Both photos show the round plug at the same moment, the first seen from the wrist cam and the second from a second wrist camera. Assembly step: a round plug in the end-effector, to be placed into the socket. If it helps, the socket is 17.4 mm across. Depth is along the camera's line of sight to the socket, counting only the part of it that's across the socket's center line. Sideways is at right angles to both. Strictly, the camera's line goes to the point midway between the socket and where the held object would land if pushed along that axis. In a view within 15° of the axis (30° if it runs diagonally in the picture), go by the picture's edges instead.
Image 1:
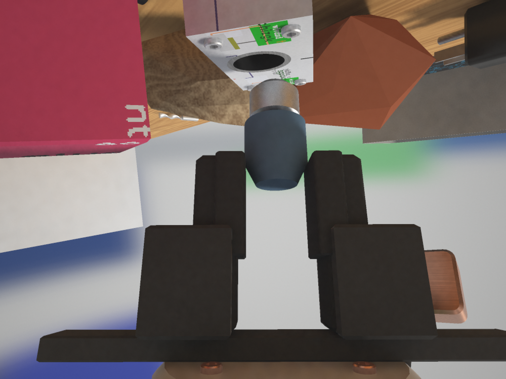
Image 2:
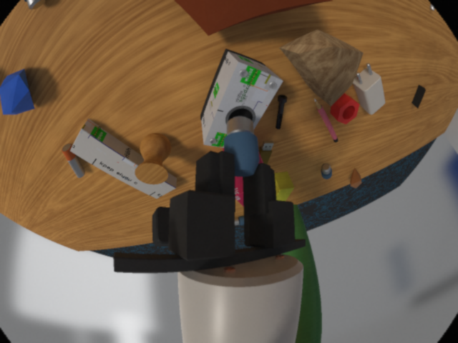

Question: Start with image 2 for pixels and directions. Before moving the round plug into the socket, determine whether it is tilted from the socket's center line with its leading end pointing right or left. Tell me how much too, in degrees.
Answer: 15° right

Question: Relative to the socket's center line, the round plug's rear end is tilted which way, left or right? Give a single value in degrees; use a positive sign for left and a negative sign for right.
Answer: 15

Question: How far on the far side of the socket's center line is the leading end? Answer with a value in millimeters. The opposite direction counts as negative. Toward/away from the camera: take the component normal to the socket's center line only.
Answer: -4.7

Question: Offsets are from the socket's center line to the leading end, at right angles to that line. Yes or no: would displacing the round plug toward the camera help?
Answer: No

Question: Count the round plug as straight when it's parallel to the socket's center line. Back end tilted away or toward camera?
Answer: away

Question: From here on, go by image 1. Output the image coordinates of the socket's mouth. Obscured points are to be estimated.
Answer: (258, 62)

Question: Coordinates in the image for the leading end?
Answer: (273, 89)

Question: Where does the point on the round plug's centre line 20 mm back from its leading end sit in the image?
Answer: (275, 141)

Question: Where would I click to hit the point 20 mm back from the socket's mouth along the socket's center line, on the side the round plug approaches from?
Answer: (263, 122)

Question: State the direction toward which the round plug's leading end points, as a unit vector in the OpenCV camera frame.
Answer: [0.00, -0.96, 0.28]

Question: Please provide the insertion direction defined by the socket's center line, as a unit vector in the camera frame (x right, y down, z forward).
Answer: [-0.07, -0.99, -0.08]

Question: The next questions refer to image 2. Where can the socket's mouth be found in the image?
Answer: (240, 118)

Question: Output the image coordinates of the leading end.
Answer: (239, 121)

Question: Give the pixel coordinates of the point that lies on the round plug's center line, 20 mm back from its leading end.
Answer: (241, 149)

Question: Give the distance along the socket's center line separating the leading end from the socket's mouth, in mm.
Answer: 8.6

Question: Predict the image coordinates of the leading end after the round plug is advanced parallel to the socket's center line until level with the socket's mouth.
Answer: (236, 114)

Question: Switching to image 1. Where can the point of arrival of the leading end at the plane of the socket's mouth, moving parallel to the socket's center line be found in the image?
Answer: (271, 63)
